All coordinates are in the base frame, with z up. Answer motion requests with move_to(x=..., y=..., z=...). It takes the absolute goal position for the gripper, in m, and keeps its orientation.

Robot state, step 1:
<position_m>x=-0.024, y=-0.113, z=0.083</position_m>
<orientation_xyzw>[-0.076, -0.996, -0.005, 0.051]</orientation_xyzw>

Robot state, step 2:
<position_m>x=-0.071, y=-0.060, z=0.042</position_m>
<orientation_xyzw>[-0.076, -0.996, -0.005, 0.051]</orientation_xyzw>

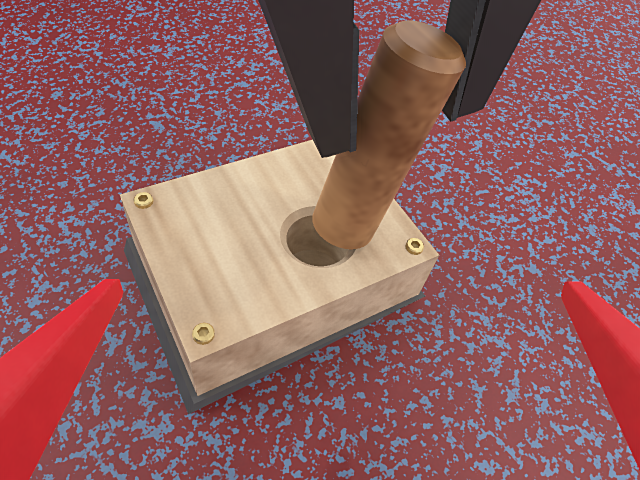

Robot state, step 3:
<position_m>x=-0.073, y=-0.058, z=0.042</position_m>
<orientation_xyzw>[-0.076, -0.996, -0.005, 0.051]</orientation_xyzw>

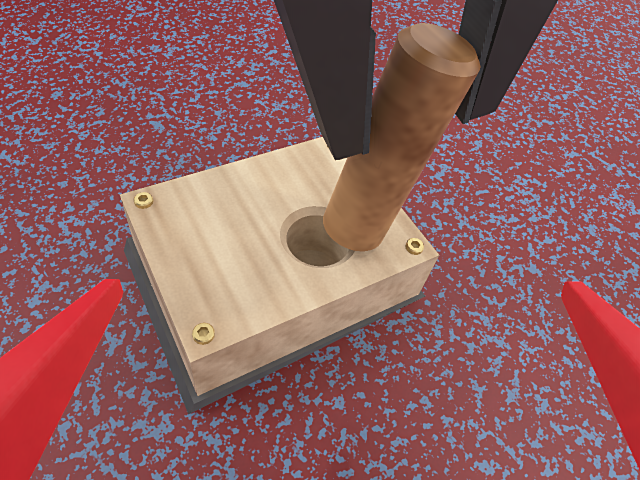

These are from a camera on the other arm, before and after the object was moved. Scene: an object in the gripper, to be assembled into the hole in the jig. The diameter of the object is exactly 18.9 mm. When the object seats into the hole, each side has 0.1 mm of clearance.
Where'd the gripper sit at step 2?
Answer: x=-0.071, y=-0.060, z=0.042
